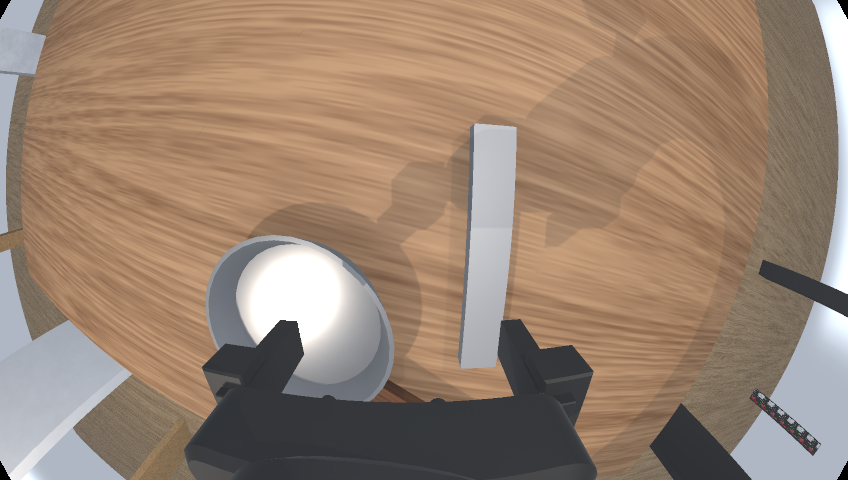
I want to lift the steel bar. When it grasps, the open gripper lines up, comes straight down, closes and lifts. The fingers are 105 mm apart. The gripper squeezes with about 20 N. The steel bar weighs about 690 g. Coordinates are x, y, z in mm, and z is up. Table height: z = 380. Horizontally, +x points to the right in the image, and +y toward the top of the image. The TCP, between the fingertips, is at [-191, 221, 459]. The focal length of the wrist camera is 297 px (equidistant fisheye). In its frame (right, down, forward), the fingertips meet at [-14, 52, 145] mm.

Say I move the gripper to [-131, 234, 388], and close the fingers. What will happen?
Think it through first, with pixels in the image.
Open fingertips: [414, 273] and [551, 268]
Their height above the table: 8 mm
Way in: clear.
The fingers overlap it by 9 mm from their tips.
Width at the pads: 29 mm
Once gripped, the pads press on it head-on.
Weight: about 690 g
Center of mass: [487, 256], 11 mm horizontally from the middle of where it's gripped
The pads can hold that.
Answer: It's held firmly, and lifts cleanly.

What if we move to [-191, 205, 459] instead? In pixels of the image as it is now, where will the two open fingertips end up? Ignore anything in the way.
[305, 361] and [495, 362]

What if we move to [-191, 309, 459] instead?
[282, 166] and [510, 160]
